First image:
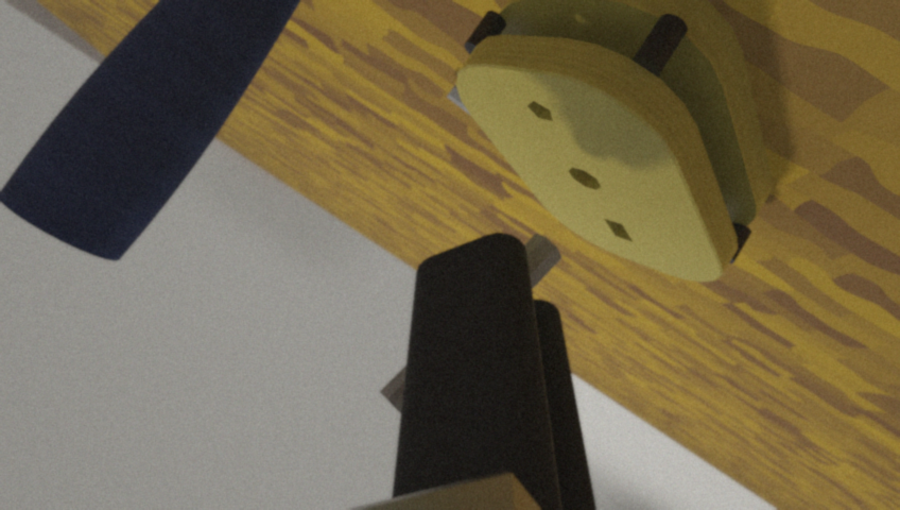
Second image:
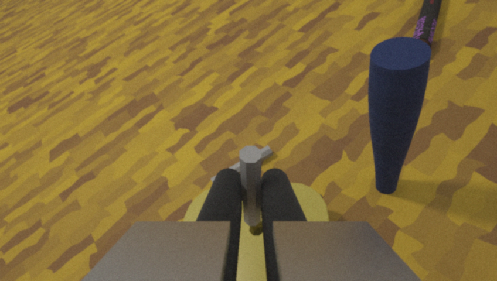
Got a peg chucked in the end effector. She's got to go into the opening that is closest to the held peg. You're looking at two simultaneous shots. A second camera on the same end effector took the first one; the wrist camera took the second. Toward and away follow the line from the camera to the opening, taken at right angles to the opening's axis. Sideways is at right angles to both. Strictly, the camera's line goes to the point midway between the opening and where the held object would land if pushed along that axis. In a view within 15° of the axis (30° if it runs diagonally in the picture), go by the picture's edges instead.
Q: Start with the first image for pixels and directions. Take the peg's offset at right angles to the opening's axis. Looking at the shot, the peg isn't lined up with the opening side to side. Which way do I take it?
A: Left

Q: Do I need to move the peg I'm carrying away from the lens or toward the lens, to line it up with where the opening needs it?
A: I need to move it away from the lens.

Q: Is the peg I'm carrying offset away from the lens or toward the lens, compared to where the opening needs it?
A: It's offset toward the lens.

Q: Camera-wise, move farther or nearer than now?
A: Farther

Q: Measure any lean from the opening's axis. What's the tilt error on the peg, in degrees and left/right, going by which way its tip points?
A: 11° right

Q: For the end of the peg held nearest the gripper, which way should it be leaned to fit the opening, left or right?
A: right

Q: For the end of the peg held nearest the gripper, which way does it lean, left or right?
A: left

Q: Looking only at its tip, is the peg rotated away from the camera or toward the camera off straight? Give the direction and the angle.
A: Away from the camera, 10°

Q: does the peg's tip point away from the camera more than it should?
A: yes
